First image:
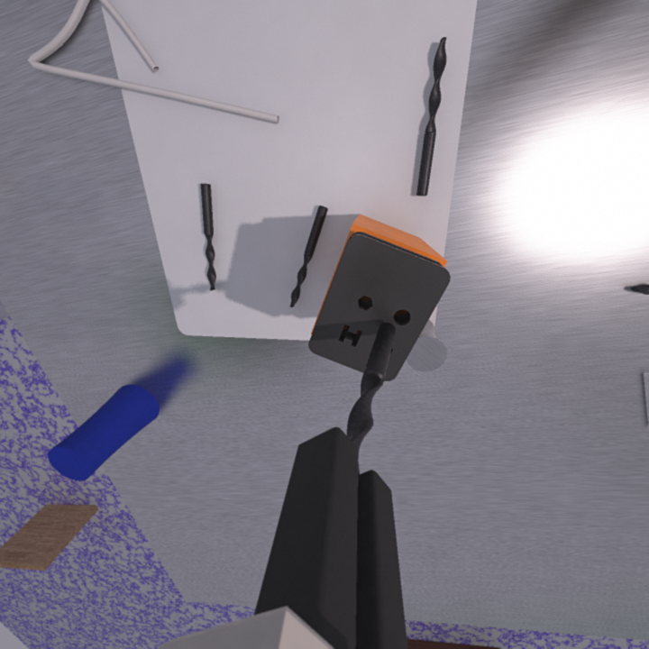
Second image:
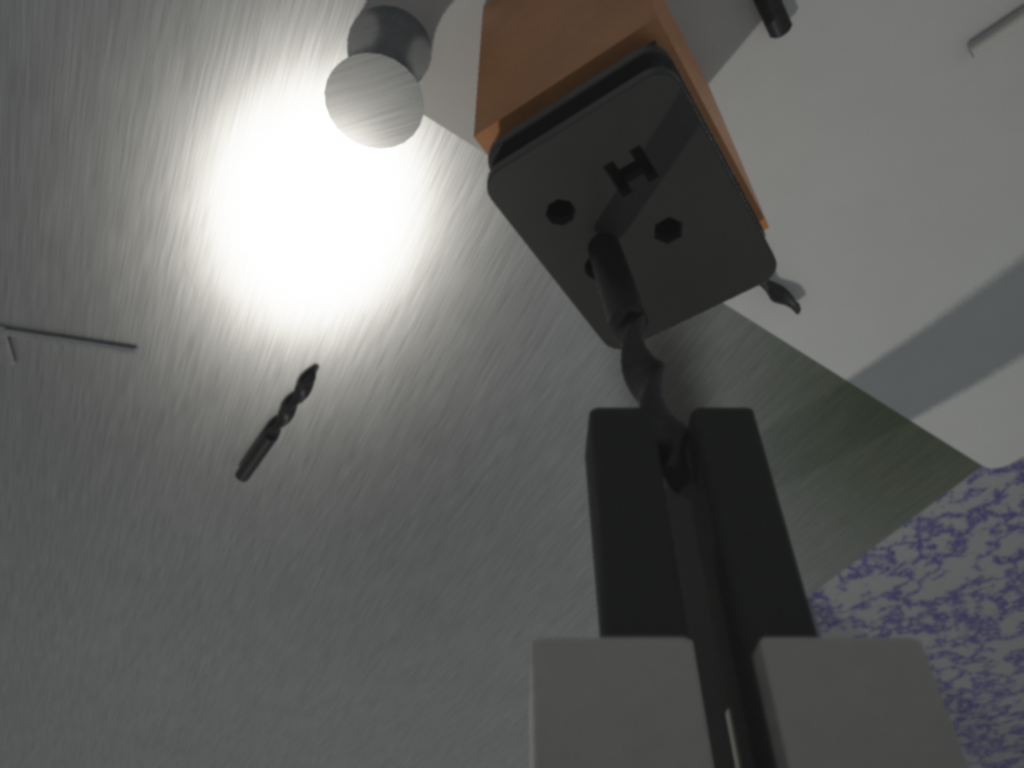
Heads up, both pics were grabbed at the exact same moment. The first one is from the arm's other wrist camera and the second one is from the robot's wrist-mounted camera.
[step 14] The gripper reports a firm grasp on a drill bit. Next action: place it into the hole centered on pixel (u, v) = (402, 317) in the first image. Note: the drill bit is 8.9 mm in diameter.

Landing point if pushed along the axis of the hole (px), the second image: (602, 238)
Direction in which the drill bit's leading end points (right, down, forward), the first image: [0.31, -0.45, 0.84]
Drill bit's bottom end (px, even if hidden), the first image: (387, 329)
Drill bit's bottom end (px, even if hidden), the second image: (603, 246)
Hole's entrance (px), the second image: (600, 267)
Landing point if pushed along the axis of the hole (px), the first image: (387, 326)
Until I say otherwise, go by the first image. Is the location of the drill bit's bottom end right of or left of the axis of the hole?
Left
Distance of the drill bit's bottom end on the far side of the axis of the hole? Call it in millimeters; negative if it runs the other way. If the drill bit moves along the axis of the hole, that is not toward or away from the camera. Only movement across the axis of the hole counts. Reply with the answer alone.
4
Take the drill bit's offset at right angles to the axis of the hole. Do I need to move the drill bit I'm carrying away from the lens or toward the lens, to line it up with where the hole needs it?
I need to move it toward the lens.
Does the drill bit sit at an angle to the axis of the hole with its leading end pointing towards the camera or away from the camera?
Towards
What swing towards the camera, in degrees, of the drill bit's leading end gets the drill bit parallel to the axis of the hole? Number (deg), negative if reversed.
-2
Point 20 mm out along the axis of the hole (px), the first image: (405, 333)
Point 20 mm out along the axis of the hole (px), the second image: (606, 310)
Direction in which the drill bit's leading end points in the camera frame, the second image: [-0.03, -0.54, 0.84]
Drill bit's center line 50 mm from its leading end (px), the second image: (632, 335)
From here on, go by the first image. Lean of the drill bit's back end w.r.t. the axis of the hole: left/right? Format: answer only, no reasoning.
Left
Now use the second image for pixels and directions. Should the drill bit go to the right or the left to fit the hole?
It should go to the left.
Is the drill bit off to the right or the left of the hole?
It's off to the right.
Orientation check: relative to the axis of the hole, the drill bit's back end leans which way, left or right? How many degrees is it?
Right, 4 deg
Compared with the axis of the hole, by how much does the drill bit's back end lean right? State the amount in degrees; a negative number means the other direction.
4
